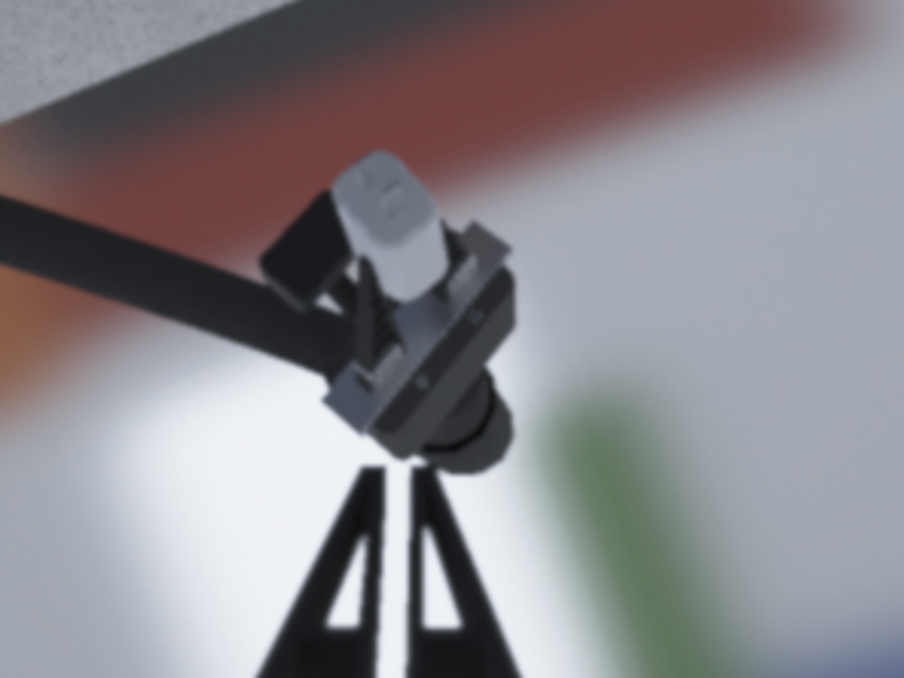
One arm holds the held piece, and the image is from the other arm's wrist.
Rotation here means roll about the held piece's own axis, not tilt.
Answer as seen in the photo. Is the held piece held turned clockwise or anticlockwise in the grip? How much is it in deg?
Clockwise, 10.6°
